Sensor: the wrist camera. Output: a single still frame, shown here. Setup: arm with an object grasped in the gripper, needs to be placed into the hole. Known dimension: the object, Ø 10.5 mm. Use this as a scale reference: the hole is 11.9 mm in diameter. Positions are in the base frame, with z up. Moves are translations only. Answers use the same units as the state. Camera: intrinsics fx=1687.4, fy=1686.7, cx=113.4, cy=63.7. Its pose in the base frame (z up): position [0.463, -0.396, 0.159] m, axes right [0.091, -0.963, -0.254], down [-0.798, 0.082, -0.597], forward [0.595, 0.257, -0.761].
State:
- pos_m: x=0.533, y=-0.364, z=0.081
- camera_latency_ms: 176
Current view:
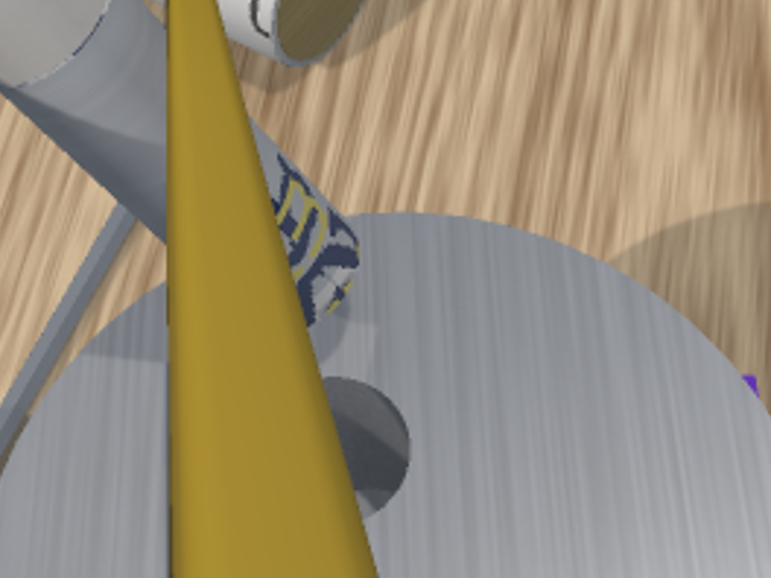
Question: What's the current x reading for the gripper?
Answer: 0.533 m
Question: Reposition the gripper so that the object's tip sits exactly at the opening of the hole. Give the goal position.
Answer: x=0.522, y=-0.365, z=0.074
